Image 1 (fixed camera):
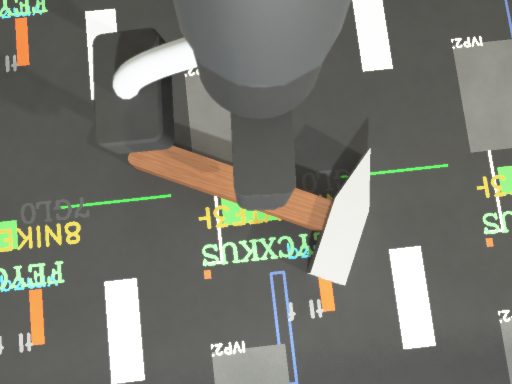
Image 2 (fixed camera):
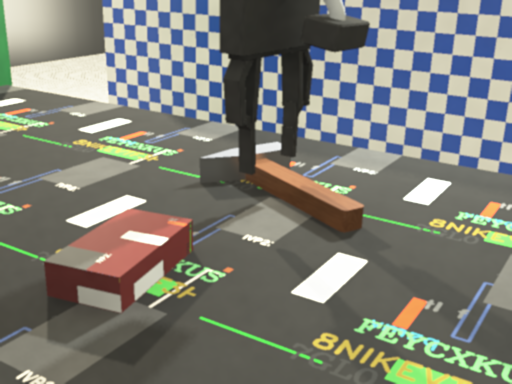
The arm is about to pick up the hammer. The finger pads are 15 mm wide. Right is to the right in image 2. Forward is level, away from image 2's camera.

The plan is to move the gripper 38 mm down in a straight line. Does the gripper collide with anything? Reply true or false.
true
